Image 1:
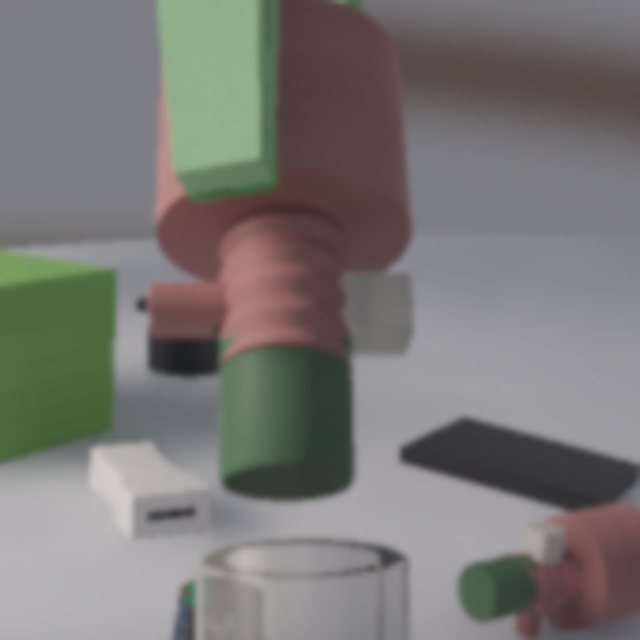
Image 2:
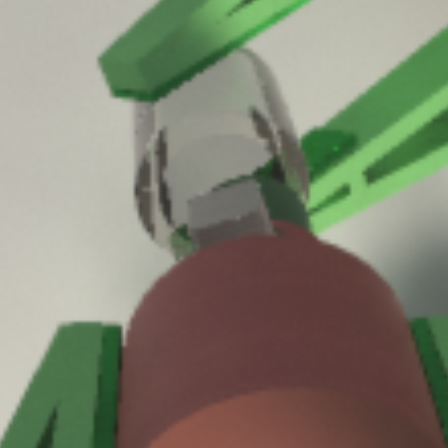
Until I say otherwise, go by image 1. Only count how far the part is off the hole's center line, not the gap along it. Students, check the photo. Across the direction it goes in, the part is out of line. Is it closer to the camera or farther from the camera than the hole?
Closer
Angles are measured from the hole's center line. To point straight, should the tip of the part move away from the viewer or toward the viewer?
away
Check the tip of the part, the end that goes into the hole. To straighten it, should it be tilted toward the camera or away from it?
Away from it
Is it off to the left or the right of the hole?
left
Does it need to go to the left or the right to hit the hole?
right
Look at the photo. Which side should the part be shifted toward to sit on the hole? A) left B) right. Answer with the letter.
B
